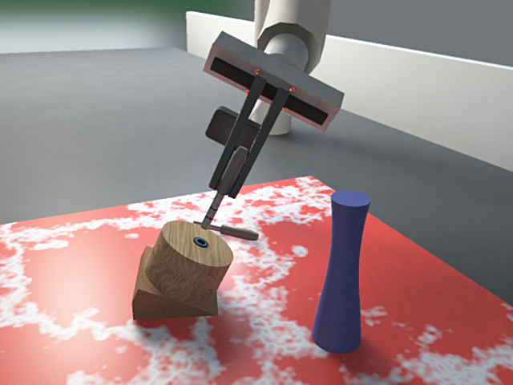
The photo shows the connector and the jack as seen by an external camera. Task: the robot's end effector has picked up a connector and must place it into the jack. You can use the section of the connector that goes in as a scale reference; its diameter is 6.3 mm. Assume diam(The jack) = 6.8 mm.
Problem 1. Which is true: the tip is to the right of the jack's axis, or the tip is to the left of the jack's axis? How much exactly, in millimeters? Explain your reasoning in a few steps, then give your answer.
Tip at (203,228), jack at (201,241)
Gap along the axis ≈ 8.6 mm
Pushed straight in, it lands at (198,238)
Its miss has a component of 3.8 px to the left
Scale that way ≈ 1.39 px/mm
Offset = 3.8 / 1.39 = 2.7 mm
Answer: left, 2.7 mm

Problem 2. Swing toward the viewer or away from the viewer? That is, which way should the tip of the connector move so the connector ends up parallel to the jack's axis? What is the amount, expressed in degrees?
away, 6 deg

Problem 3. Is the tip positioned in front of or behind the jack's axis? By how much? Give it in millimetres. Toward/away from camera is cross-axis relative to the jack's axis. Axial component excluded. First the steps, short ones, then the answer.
Tip at (203,228), jack at (201,241)
Gap along the axis ≈ 8.6 mm
Pushed straight in, it lands at (198,238)
Its miss has a component of 2.3 px away from the viewer
Scale that way ≈ 0.61 px/mm
Offset = 2.3 / 0.61 = 3.8 mm
Answer: behind, 3.8 mm

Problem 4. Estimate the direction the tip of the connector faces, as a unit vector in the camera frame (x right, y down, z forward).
[-0.45, 0.87, 0.19]
